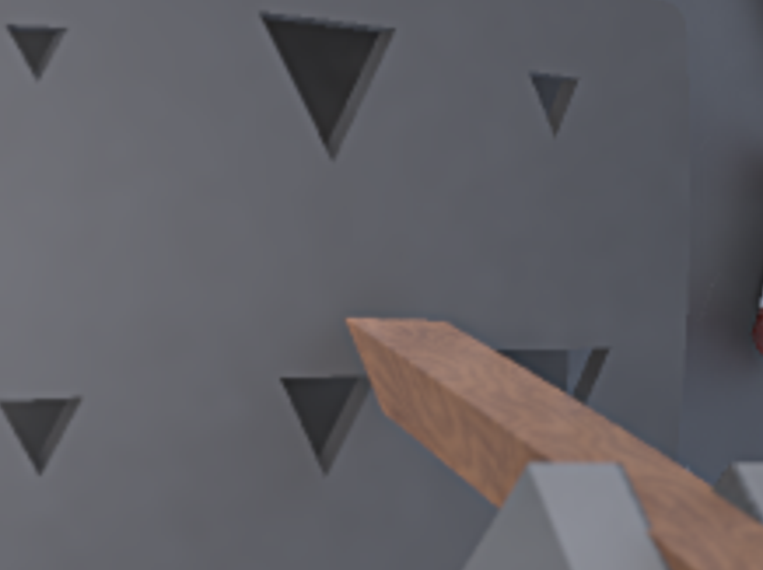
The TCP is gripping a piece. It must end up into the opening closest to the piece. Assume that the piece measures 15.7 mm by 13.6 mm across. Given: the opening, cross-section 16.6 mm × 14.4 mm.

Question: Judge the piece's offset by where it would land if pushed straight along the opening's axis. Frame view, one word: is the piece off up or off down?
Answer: up

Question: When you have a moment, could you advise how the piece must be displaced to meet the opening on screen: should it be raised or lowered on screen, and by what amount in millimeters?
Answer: Lowered, 10.2 mm

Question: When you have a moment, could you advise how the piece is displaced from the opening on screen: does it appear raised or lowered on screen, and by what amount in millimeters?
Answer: Raised, 10.2 mm

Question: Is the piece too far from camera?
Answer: Yes

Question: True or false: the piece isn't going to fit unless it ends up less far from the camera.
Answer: True

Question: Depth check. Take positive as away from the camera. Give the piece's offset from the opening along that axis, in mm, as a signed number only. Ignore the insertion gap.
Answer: +6.7

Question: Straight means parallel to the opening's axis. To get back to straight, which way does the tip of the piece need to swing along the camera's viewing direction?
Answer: Toward the camera

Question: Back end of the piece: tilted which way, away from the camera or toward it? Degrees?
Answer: Toward the camera, 9°

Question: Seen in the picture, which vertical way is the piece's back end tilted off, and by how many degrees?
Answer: Down, 12°
